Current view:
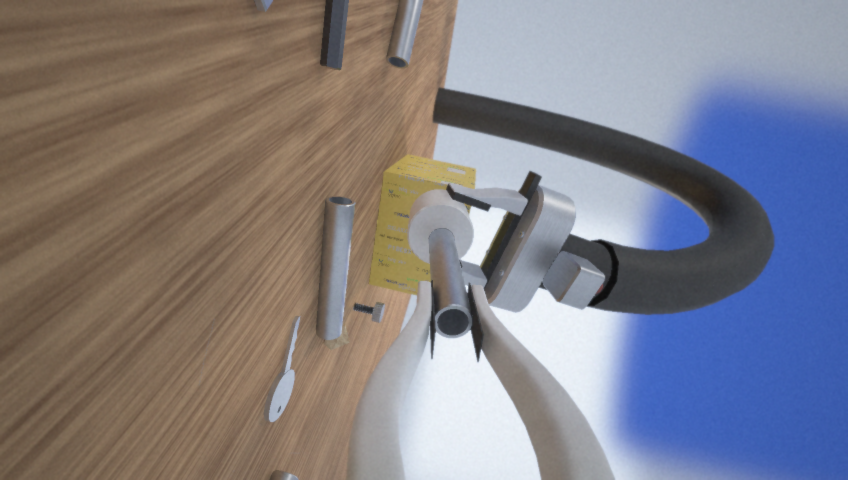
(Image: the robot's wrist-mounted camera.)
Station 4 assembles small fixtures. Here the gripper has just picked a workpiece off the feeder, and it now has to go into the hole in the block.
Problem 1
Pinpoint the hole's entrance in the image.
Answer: (441, 240)
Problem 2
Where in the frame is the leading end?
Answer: (441, 240)
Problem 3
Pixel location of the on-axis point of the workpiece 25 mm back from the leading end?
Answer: (443, 255)
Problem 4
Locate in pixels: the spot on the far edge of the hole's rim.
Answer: (443, 252)
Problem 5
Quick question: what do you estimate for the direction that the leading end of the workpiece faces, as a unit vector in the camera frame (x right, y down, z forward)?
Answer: [0.00, -0.37, 0.93]
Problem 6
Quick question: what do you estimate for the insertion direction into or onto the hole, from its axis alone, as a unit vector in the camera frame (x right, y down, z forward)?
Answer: [0.00, -0.37, 0.93]
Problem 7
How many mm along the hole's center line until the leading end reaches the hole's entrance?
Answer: 8.1 mm
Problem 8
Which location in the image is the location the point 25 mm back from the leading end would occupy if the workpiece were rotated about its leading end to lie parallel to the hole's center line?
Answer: (443, 255)
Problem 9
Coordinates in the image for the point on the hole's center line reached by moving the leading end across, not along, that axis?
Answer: (442, 244)
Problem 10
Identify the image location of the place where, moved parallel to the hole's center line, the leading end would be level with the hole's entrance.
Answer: (440, 236)
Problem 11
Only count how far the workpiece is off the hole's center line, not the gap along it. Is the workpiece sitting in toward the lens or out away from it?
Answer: in
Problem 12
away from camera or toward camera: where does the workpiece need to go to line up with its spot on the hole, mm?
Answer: away from camera, 3.1 mm
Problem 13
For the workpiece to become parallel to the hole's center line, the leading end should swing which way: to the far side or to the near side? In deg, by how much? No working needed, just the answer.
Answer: 0.0 degrees
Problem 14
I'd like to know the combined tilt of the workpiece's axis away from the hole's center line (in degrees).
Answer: 0.2
